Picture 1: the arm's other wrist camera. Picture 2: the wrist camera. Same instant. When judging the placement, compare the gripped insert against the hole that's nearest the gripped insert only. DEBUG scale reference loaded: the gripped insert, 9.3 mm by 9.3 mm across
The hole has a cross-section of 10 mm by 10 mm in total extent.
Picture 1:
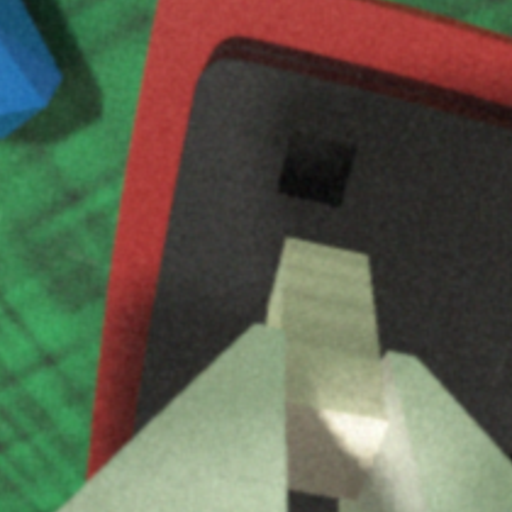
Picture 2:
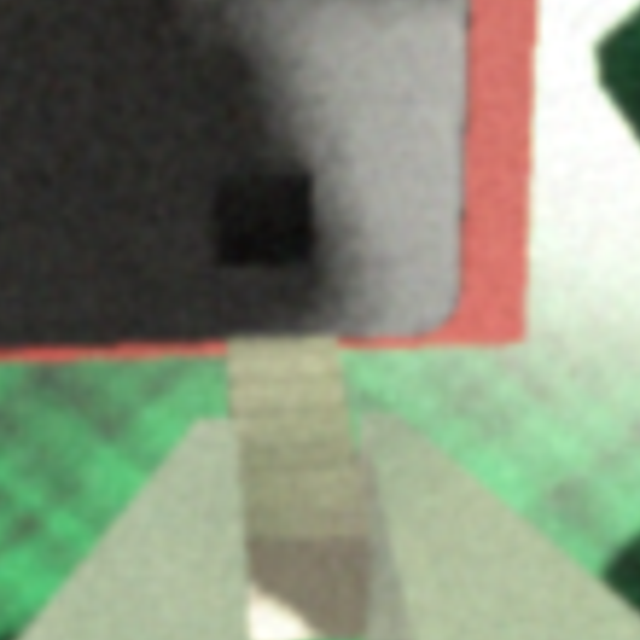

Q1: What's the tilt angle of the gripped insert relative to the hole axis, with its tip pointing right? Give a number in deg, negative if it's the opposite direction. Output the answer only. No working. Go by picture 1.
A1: 0.1
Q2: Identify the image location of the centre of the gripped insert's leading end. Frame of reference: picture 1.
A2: (317, 282)
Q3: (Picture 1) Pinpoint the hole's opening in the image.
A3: (316, 171)
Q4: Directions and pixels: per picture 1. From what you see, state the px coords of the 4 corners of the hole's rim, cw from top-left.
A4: (292, 133), (357, 148), (340, 208), (276, 193)
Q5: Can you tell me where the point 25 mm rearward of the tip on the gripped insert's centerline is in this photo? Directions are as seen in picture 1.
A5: (318, 420)
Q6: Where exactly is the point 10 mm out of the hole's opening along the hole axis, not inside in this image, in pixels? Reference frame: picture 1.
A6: (316, 197)
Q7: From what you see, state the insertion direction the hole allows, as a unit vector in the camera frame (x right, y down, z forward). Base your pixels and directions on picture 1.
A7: [-0.06, -0.52, 0.85]
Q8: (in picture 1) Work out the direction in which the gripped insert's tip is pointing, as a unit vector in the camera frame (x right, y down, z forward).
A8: [-0.06, -0.52, 0.85]
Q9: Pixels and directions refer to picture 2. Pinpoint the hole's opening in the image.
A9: (263, 222)
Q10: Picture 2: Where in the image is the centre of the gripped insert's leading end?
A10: (281, 387)
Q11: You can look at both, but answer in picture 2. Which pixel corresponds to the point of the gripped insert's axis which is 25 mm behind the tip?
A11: (300, 554)
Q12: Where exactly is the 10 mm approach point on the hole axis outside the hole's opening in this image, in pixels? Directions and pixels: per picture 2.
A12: (268, 267)
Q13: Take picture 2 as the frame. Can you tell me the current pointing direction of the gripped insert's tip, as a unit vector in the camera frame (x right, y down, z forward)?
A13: [-0.02, -0.47, 0.88]
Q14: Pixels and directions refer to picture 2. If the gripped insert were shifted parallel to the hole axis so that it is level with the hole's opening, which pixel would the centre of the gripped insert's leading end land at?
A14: (263, 220)
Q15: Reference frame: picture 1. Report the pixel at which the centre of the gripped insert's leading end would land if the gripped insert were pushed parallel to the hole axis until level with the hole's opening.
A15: (316, 173)
